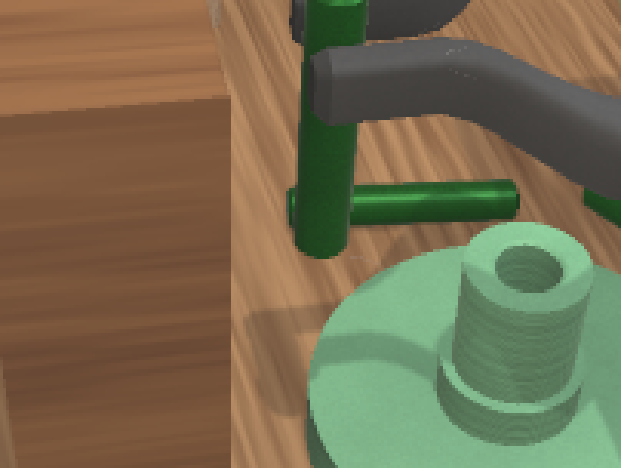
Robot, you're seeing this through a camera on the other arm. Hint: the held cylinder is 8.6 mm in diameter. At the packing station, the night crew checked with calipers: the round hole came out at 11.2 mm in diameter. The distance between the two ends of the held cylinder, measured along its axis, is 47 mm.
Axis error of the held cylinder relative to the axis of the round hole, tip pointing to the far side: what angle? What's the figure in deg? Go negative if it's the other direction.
-1

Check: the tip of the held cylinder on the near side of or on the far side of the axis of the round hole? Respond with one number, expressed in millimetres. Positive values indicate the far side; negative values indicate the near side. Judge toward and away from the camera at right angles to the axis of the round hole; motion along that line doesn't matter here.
-10.2

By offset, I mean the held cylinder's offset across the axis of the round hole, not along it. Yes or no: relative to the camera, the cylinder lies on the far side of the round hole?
No
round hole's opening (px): (529, 265)
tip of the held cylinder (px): (320, 243)
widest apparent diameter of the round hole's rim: 68 px
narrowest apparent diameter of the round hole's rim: 47 px
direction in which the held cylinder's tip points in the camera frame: [-0.07, 0.73, 0.68]
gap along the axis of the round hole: 9.3 mm
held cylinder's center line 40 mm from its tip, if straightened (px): (331, 31)
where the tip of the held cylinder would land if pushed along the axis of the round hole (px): (318, 285)
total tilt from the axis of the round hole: 1°
